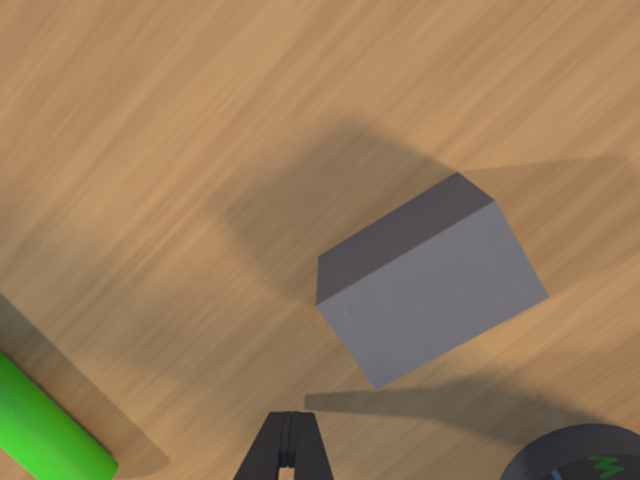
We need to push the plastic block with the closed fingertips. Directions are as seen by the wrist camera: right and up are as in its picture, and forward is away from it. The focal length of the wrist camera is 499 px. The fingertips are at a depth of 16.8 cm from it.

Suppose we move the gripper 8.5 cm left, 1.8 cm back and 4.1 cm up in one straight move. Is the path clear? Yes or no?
Yes

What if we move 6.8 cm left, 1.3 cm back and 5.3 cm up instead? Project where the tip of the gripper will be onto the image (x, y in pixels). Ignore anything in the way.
(70, 262)

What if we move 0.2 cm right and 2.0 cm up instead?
(299, 360)

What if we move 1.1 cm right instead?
(323, 417)
